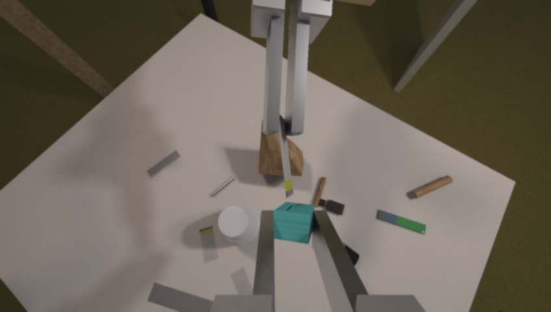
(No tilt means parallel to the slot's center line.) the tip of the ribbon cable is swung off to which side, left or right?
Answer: right
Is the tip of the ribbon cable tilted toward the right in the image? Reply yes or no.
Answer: yes
